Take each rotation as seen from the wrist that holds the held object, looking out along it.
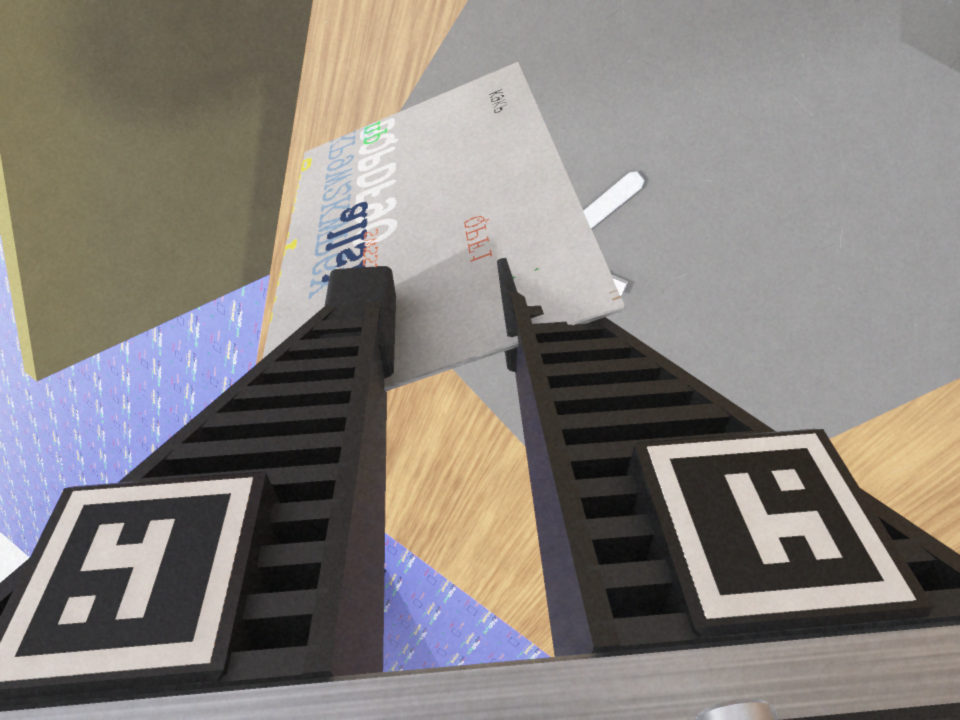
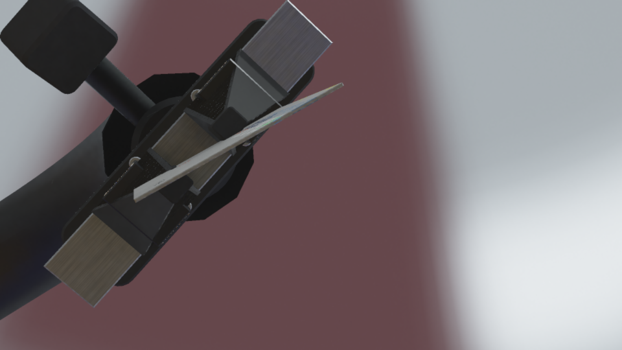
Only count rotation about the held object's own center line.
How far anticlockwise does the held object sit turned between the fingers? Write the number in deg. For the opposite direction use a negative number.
18.6
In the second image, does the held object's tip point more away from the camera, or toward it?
Toward
